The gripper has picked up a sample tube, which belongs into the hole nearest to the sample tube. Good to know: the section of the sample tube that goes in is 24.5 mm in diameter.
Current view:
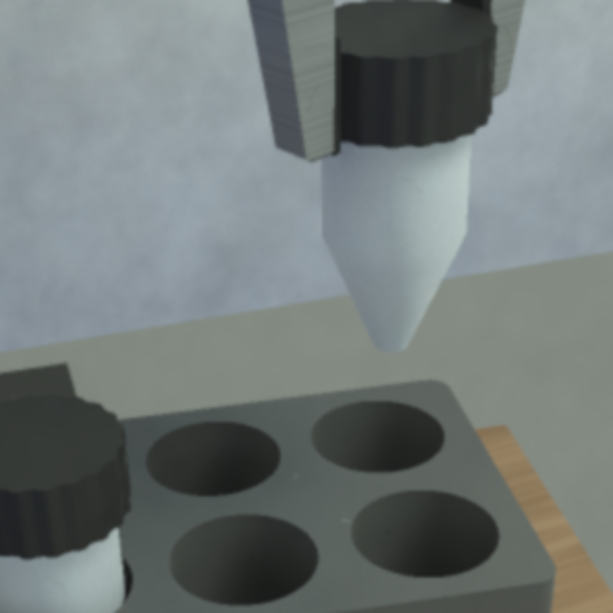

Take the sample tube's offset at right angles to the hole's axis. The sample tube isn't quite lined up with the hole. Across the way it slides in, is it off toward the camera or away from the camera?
away

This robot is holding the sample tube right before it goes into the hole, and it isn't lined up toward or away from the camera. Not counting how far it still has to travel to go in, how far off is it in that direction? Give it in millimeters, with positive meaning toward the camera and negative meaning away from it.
-7.0 mm

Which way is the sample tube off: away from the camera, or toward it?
away

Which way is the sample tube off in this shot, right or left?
It's off to the left.
